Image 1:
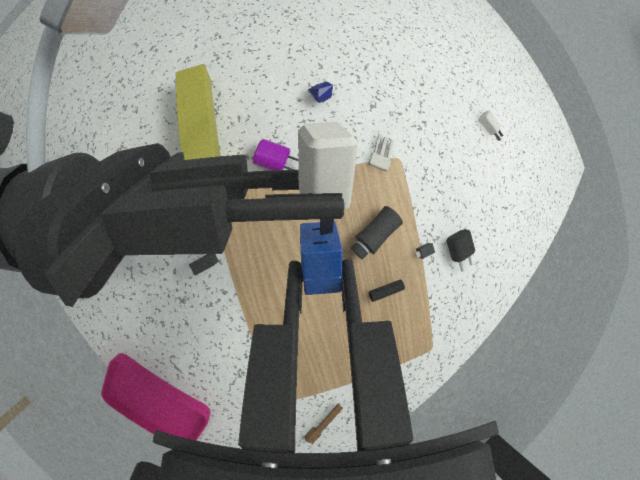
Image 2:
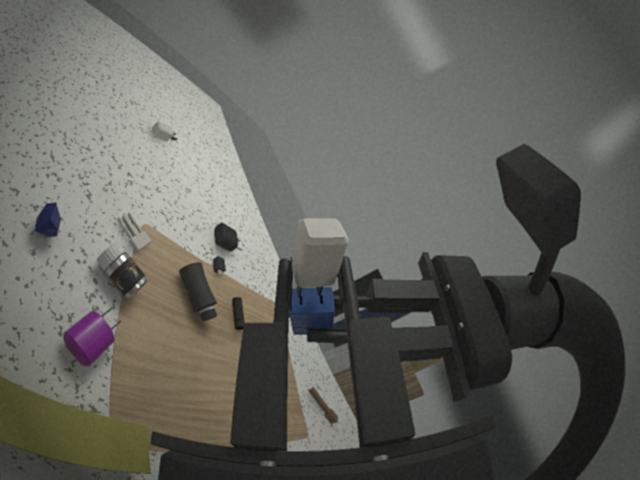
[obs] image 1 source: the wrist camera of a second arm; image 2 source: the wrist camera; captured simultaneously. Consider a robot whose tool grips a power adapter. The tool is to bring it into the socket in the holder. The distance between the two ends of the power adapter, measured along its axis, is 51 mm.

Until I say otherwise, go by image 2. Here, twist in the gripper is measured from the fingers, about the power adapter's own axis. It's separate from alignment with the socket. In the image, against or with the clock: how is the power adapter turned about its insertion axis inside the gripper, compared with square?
against the clock
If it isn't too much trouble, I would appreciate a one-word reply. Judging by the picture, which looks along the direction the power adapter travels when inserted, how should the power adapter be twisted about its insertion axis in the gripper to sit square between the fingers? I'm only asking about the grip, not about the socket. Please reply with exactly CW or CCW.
CW
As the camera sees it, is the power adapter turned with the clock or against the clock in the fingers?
against
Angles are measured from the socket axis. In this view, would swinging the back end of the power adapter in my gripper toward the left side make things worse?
No
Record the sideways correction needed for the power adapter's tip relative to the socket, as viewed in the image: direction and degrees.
Right, 11°
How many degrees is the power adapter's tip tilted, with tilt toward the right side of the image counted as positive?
-11°
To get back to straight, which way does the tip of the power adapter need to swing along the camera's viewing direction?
Away from the camera
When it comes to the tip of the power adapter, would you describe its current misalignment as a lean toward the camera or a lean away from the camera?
Toward
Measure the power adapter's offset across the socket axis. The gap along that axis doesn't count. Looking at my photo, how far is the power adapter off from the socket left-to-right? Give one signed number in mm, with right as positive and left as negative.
-1 mm
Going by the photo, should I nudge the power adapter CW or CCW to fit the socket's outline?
Nudge it 12° CW.
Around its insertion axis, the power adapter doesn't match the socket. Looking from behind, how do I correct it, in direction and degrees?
Clockwise by 12°
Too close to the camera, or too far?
Too far.
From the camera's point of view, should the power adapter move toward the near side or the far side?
Toward the near side.
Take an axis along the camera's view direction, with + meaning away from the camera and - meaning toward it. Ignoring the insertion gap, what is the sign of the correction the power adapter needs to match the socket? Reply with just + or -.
-
